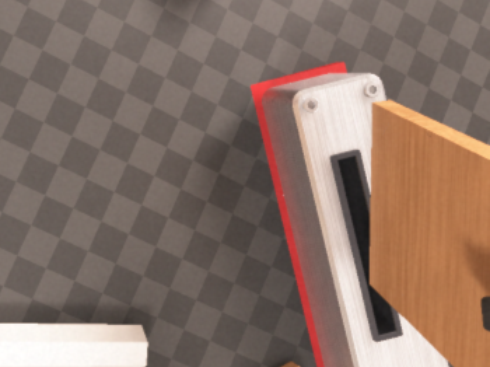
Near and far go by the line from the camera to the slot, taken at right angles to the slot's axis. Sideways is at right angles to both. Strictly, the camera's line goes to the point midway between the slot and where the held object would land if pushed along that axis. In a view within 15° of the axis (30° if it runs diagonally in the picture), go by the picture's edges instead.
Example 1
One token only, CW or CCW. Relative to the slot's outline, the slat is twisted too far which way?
CW

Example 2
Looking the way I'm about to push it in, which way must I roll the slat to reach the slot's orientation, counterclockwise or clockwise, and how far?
Counterclockwise, 8°.

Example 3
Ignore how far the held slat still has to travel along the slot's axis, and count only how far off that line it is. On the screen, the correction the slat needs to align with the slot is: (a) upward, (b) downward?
(b) downward

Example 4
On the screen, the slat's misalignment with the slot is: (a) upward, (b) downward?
(a) upward

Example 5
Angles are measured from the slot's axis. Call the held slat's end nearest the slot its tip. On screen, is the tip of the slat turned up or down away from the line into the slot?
up

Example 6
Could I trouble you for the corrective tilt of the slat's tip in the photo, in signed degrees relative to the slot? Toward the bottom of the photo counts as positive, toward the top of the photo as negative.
+11°

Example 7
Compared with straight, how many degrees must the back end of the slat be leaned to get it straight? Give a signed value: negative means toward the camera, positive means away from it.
-7°

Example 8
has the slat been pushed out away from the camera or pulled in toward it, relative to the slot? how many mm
pulled in toward the camera, 13.4 mm

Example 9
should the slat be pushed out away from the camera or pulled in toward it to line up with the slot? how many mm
pushed out away from the camera, 13.4 mm
